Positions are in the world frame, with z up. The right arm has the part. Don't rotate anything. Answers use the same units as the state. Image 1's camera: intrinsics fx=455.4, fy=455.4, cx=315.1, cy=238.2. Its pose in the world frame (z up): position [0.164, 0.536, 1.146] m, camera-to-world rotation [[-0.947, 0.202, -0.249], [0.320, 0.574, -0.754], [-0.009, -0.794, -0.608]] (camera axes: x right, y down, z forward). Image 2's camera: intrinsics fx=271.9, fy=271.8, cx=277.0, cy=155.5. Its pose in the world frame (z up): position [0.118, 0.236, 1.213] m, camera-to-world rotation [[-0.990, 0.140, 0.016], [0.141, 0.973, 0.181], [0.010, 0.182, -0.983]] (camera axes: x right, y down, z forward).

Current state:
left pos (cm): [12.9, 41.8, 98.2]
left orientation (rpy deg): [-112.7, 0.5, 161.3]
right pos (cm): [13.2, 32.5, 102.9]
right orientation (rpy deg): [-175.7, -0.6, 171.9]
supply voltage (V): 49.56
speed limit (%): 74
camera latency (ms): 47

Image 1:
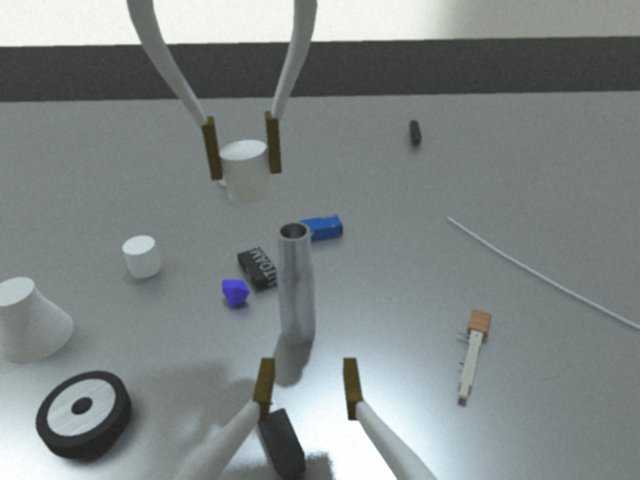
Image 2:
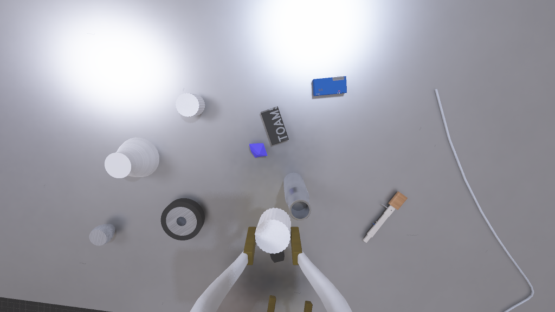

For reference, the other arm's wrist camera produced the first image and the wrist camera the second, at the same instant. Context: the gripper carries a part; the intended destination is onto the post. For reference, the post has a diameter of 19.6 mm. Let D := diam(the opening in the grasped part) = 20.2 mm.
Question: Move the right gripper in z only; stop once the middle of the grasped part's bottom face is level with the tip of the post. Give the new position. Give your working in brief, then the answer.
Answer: Now at [13.2, 32.5, 102.9]
Move by [0.0, 0.0, -2.9]
x: 13.2 + 0.0 = 13.2
y: 32.5 + 0.0 = 32.5
z: 102.9 - 2.9 = 100.0
So: [13.2, 32.5, 100.0]

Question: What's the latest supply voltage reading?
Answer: 49.56 V
